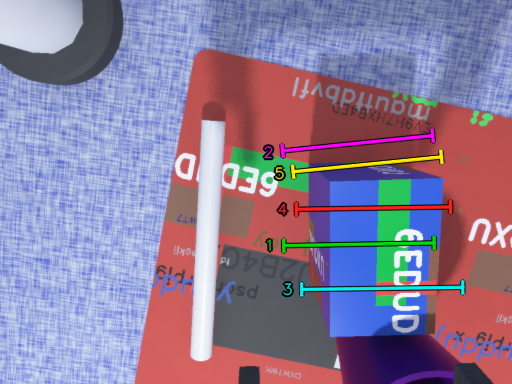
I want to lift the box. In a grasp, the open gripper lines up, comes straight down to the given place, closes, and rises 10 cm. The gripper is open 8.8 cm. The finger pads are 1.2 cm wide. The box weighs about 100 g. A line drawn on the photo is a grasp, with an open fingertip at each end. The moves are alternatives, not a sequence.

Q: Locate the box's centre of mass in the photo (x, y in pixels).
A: (362, 236)

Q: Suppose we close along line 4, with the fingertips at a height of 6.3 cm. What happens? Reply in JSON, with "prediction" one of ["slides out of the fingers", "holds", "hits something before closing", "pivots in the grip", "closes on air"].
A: {"prediction": "holds"}

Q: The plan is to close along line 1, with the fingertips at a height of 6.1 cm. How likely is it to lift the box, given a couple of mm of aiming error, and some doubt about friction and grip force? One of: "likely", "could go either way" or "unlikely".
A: likely

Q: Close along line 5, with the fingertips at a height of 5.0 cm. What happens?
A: It's held firmly, and lifts cleanly.
